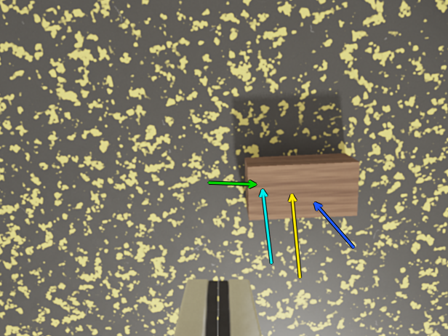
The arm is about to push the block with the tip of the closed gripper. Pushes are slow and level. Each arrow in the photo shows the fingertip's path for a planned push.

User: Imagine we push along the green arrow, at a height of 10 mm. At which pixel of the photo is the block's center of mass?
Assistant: (298, 185)

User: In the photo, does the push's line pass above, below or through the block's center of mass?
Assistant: Through it

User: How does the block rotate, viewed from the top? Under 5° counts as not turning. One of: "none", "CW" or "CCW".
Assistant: none
